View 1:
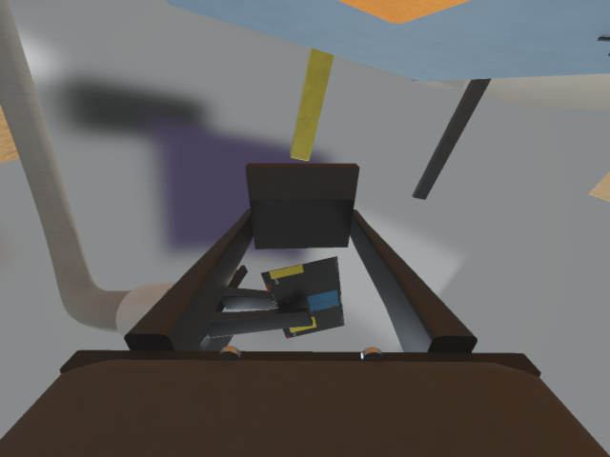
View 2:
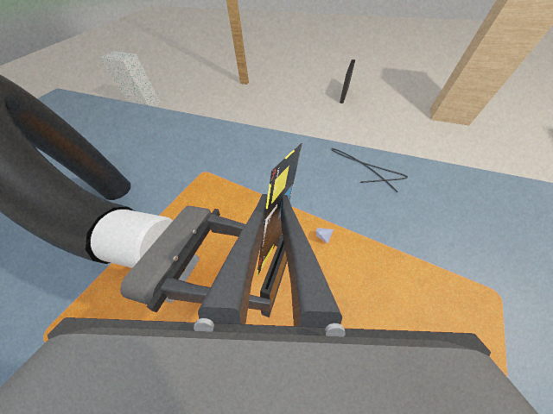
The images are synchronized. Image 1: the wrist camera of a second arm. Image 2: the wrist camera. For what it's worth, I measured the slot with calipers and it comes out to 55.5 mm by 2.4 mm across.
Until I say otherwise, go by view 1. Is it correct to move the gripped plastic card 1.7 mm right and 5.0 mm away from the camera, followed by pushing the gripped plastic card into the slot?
No. Swing the gripped plastic card's tail end 10.1 degrees left and 3.9 degrees toward the camera, pivoting on its tip. Turn it 4.6 degrees counterclockwise, as seen from its tail end. Then make that move, and slide it straight in.

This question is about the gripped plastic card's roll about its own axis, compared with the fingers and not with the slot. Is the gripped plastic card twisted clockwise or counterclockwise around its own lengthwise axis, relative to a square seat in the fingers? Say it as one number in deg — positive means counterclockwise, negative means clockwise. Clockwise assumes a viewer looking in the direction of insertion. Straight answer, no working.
-21.0
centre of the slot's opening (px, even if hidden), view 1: (301, 245)
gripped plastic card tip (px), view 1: (299, 264)
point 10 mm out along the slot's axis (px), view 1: (301, 256)
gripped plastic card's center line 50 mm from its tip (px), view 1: (309, 308)
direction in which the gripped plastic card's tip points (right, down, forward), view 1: [-0.16, -0.80, -0.57]
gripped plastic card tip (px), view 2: (271, 251)
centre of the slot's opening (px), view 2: (277, 259)
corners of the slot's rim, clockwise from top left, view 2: (284, 235), (286, 236), (267, 289), (264, 288)
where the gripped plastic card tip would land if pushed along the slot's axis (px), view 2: (271, 260)
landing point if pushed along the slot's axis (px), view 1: (299, 249)

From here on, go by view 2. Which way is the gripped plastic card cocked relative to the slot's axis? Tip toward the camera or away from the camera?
toward

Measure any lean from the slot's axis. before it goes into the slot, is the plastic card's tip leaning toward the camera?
yes
